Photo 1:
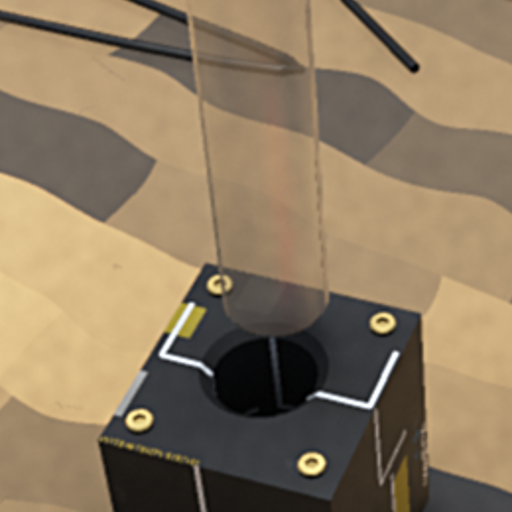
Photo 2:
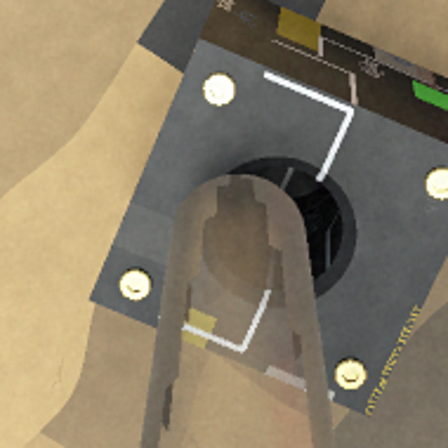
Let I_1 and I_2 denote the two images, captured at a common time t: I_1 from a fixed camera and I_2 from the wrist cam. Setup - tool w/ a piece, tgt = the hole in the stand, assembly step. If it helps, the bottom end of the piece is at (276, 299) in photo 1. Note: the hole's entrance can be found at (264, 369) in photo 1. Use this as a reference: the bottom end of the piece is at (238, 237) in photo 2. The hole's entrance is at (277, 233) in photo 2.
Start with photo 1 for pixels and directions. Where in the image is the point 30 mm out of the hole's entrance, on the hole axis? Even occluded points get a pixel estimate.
(249, 249)
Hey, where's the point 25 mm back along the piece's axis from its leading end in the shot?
(267, 201)
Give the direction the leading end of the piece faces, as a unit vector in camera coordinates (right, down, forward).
[-0.02, 0.69, 0.73]
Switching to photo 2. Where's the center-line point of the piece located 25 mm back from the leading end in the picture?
(238, 296)
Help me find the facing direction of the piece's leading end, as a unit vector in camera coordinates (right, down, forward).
[0.00, -0.24, 0.97]
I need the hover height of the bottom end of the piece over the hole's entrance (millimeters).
12.4
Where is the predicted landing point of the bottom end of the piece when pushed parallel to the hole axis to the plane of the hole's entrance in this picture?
(242, 211)
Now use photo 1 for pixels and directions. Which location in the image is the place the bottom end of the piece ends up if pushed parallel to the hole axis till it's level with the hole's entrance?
(281, 347)
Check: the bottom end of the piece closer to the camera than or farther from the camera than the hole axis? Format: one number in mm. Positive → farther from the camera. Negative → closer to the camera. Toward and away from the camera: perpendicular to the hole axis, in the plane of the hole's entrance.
+4.8
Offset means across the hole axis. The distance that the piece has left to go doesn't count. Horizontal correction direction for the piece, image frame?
left
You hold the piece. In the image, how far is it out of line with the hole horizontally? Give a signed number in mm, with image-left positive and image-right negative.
-3.6 mm
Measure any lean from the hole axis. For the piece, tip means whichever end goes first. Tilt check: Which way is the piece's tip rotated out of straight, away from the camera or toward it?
The tip is rotated 3° away from the camera.
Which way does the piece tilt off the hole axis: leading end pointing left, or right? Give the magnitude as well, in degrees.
1 degree left
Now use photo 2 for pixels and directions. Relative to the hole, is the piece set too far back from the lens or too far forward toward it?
Too far forward toward the lens, 2.5 mm.
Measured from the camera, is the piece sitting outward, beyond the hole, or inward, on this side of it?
Inward
